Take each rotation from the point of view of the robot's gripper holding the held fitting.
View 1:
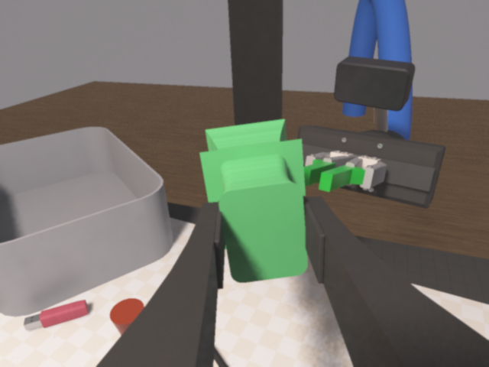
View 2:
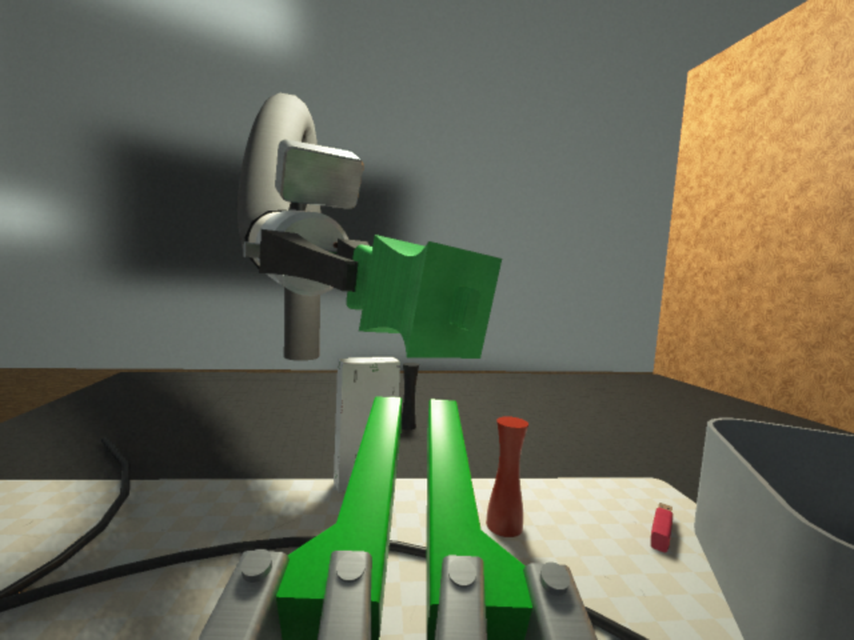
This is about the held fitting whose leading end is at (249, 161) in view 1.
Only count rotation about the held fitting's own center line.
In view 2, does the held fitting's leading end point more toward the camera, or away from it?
Toward

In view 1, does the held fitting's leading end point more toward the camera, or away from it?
Away
